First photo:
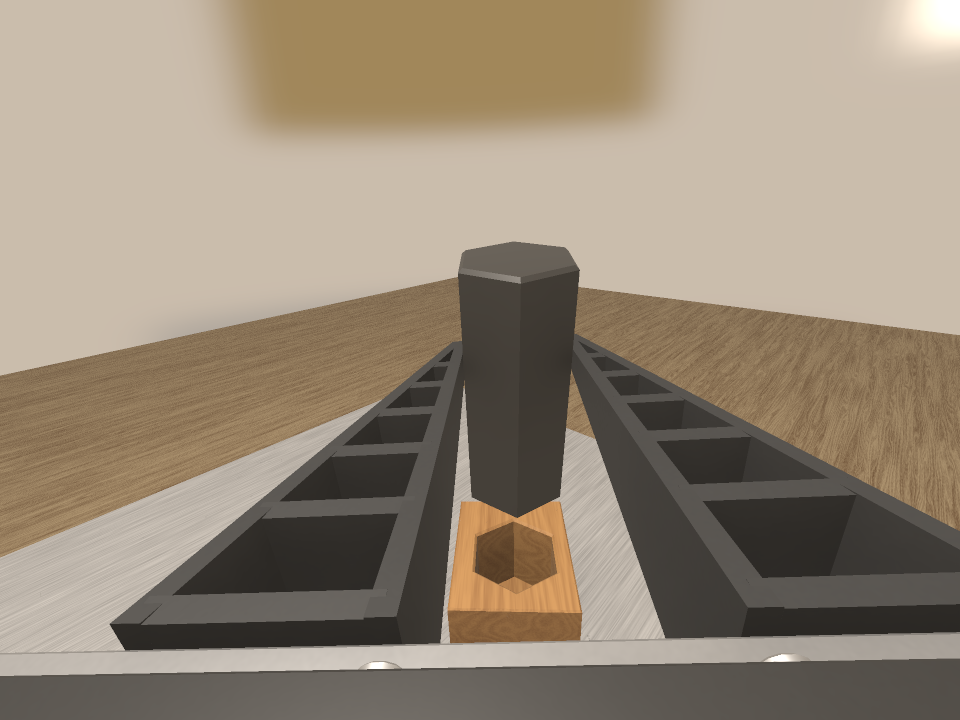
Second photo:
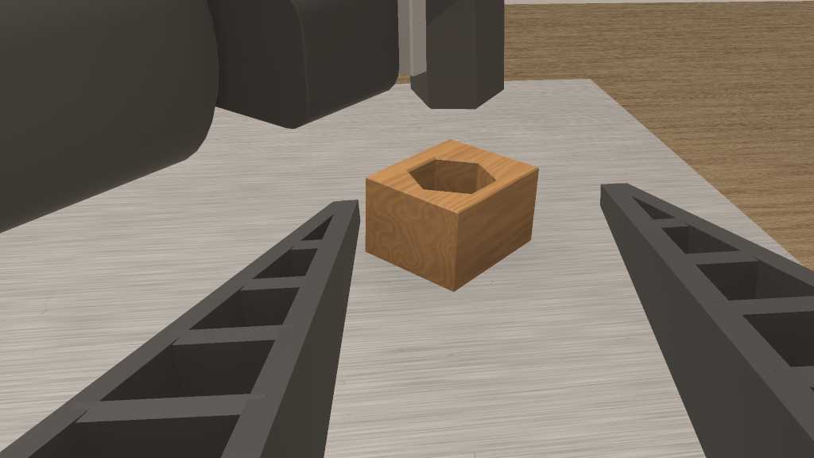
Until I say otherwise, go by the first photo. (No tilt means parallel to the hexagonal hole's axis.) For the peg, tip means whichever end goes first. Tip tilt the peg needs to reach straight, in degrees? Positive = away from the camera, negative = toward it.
-9°

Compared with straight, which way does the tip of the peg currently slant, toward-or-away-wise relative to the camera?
Away from the camera
